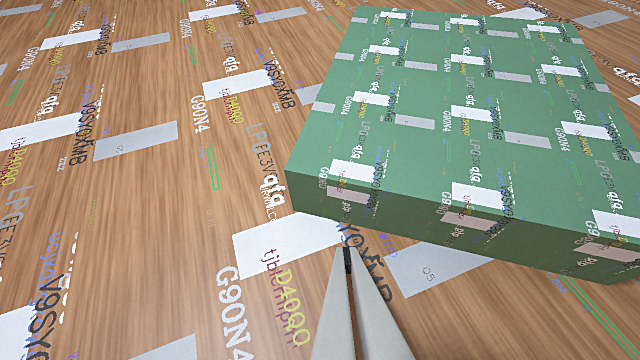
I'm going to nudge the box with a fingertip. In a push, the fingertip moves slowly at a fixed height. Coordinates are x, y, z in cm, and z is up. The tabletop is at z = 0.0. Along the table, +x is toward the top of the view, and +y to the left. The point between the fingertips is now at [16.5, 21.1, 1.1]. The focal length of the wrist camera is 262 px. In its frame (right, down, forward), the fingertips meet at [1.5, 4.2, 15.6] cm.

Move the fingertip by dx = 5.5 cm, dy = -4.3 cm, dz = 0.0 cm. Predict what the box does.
It slides along with almost no turn.

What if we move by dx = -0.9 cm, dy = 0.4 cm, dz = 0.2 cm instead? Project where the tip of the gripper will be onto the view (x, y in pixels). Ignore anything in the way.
[339, 264]
